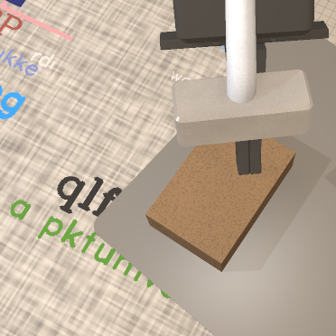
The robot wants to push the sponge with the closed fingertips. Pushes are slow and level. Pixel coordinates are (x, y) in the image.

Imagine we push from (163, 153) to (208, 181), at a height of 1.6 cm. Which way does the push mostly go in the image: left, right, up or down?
right

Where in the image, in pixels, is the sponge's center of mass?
(222, 189)

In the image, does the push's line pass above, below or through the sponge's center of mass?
Through it

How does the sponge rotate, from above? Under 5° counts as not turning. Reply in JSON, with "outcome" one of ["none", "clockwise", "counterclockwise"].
{"outcome": "none"}
